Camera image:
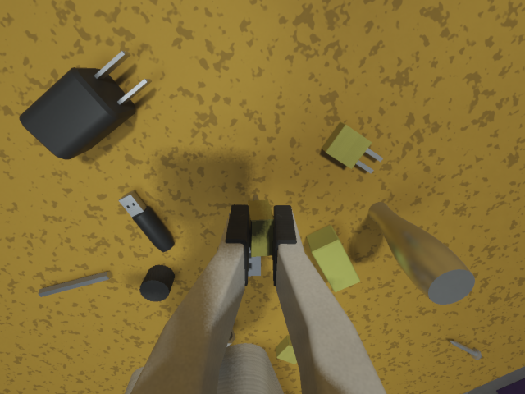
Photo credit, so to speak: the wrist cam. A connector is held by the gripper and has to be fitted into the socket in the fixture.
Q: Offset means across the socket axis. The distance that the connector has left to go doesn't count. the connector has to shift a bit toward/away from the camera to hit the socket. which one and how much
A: away, 42.8 mm
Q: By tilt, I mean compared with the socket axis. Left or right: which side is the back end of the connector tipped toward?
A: Right
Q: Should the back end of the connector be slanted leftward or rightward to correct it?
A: It should be slanted leftward.
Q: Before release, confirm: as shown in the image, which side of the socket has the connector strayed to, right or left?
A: Right
